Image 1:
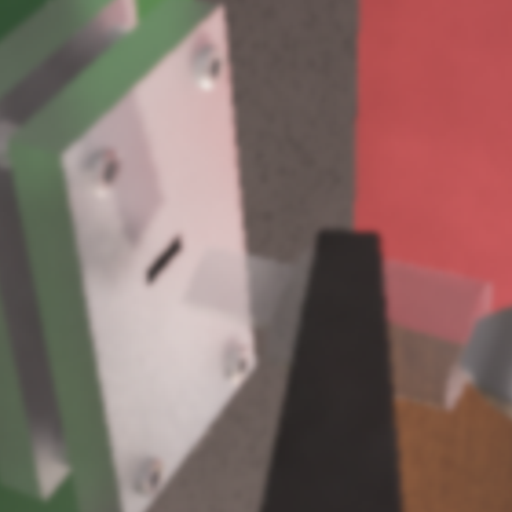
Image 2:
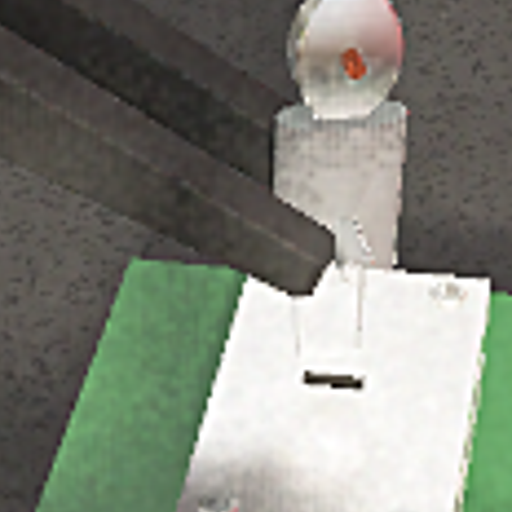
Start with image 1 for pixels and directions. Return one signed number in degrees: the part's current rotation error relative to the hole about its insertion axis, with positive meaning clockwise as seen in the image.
-22
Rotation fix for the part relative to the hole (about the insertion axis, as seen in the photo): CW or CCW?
CW
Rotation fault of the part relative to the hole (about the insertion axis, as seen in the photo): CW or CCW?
CCW
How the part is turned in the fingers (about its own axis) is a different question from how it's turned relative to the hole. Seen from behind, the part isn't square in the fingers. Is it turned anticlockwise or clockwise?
anticlockwise
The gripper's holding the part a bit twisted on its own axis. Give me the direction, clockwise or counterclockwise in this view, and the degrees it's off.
Counterclockwise, 30°
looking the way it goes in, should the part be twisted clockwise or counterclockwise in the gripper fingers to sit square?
clockwise
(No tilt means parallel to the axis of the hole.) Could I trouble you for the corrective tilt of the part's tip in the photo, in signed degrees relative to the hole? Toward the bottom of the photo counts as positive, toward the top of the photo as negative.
-3°
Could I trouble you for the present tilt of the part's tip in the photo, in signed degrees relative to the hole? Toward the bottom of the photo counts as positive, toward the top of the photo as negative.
+3°
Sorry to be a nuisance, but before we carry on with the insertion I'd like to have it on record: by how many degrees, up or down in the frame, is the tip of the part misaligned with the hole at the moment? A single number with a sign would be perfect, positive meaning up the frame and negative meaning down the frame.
-3°
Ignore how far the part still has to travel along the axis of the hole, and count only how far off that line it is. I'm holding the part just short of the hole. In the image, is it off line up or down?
down
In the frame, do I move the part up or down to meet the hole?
up
